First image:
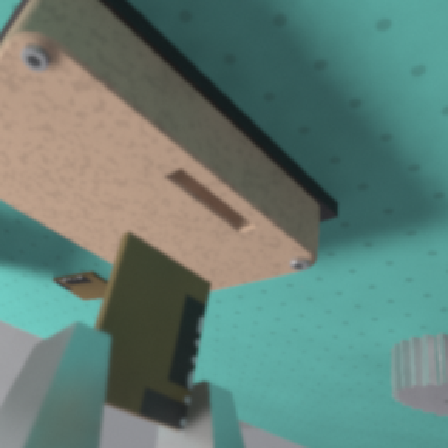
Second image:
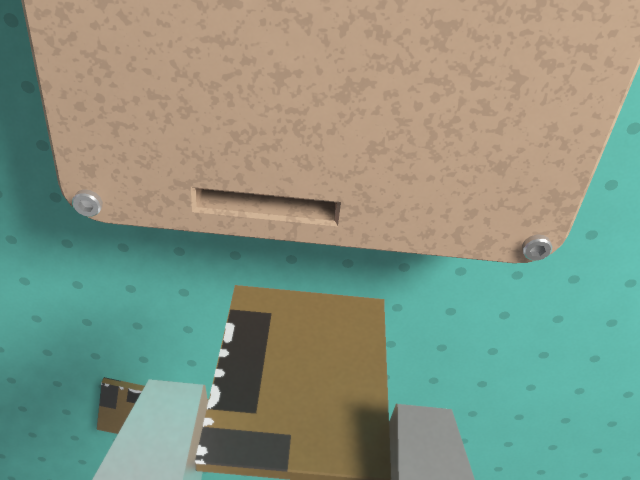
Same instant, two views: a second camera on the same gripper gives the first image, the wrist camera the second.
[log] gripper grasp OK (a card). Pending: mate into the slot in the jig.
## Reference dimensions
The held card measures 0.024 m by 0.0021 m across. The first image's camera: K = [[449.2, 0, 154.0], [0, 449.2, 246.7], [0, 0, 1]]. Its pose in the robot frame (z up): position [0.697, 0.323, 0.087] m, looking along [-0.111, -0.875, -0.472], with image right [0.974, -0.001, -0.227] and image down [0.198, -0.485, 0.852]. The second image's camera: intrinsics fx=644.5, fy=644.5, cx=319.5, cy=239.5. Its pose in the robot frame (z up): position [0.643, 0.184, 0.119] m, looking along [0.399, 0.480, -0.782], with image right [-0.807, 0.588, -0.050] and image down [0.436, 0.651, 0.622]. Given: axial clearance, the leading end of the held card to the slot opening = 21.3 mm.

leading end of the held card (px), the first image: [169, 258]
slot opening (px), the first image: [212, 203]
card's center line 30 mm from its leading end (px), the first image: [134, 402]
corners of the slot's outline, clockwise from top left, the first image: [168, 177], [181, 170], [252, 226], [240, 231]
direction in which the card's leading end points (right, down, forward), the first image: [0.23, -0.85, 0.47]
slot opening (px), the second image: [265, 207]
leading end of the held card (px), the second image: [309, 295]
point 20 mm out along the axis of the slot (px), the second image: [251, 279]
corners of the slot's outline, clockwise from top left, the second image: [194, 190], [336, 204], [334, 223], [195, 209]
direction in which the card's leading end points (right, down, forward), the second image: [0.05, -0.62, 0.78]
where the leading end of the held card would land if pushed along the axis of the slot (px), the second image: [316, 217]
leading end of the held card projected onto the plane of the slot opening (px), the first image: [189, 180]
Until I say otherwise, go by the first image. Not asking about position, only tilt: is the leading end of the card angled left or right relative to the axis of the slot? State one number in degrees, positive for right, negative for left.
0
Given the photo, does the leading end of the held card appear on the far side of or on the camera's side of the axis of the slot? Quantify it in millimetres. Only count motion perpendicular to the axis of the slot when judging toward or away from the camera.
camera's side, 7.0 mm
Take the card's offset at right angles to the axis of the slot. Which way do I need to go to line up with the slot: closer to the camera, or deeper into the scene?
Deeper into the scene.
